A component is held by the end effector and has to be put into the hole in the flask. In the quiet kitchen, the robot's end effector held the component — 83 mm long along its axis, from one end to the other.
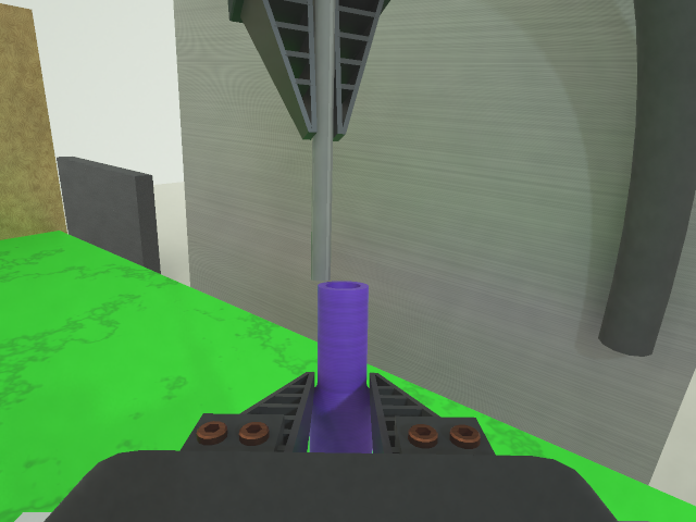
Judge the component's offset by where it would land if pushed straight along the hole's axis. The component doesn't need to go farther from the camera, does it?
No, it doesn't.

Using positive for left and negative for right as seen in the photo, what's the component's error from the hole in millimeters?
+7 mm

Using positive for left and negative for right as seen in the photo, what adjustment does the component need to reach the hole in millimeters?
-7 mm

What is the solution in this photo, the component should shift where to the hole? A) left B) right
B
